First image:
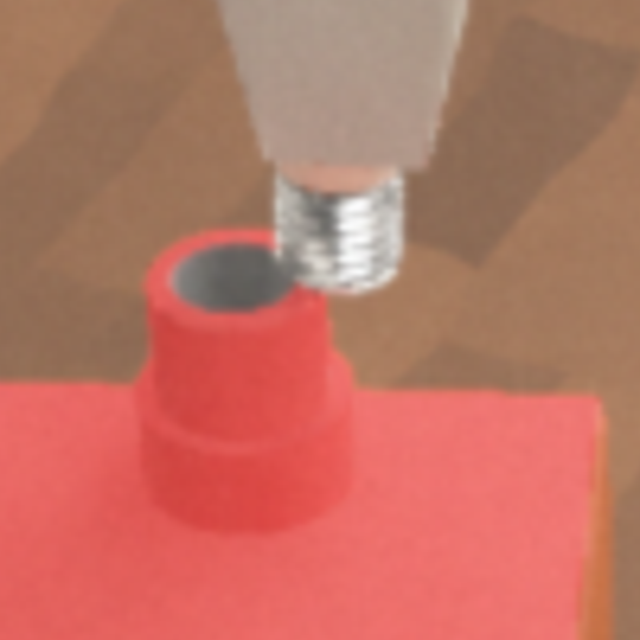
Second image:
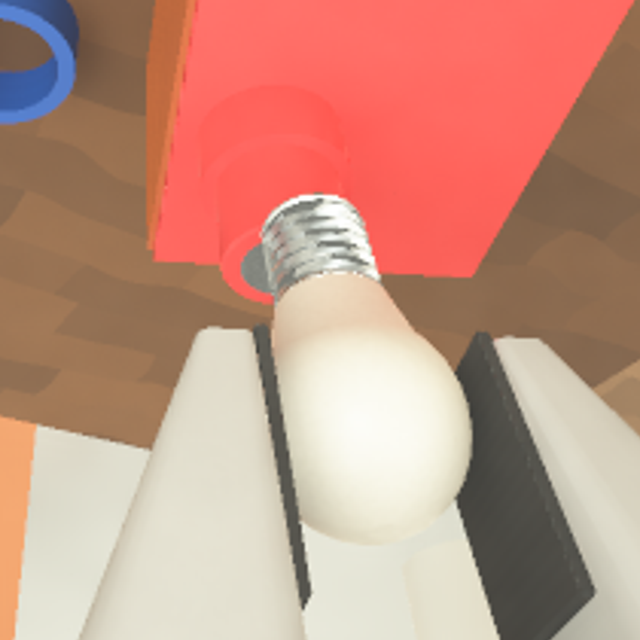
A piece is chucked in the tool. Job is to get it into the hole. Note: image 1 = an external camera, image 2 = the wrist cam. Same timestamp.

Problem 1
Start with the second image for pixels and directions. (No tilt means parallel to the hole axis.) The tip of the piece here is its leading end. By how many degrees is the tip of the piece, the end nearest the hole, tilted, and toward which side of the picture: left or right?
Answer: 1.6° to the left
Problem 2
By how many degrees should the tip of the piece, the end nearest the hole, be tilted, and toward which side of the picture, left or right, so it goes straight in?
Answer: 1.6° to the right
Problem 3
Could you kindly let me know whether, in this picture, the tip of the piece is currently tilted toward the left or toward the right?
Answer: The tip is tilted toward the left.
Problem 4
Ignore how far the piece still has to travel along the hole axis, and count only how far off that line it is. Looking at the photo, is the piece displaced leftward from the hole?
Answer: No
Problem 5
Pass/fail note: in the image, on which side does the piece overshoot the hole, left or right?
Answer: Right
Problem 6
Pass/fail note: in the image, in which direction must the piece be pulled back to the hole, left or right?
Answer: Left
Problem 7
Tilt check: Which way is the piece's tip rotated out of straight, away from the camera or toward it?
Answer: The tip is rotated 3.0° away from the camera.
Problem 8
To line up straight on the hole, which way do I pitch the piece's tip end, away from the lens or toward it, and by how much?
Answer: Toward the lens, 3.0°
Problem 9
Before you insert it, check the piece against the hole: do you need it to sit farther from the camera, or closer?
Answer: Farther
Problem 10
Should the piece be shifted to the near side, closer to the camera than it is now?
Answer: No
